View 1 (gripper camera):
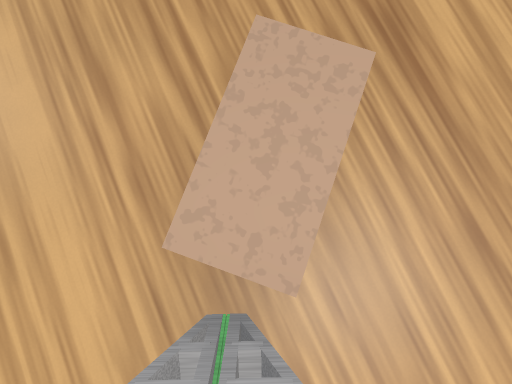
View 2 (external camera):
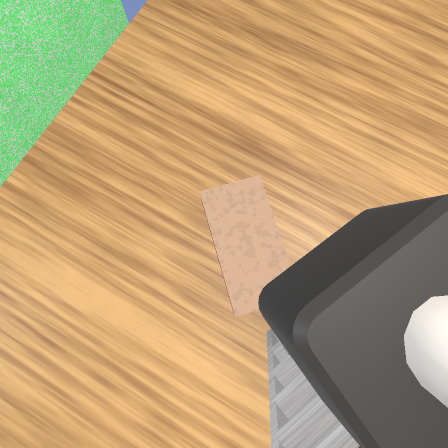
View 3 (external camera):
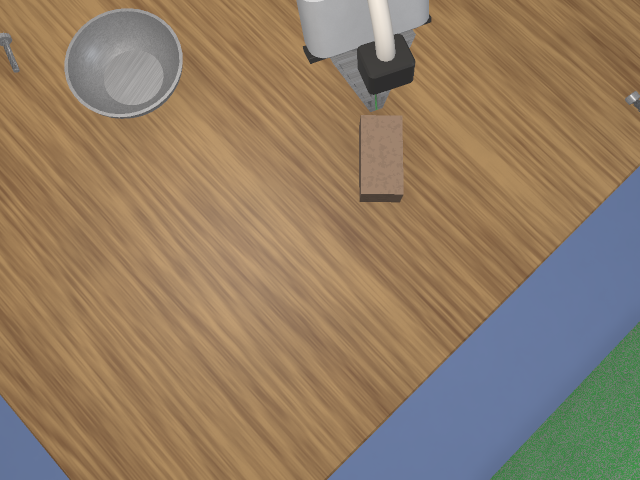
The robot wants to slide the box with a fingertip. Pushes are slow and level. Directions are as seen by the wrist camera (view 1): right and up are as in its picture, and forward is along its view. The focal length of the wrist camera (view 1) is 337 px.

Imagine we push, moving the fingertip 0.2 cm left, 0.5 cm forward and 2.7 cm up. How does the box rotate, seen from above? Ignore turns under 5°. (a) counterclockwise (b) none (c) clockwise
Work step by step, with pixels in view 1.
The push goes from [227, 330] to [222, 241].
In view 1, it goes mostly up.
The center of mass is at [272, 158]. Projected to the push's height, it's at [271, 165].
The push's line passes left of the center of mass.
Pushing up, left of the center of mass, turns it clockwise.
Answer: c

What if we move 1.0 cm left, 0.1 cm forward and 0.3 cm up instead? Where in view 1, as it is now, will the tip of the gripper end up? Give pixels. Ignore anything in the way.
[195, 320]

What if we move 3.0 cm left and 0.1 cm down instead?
[133, 334]

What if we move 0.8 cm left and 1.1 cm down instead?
[202, 366]
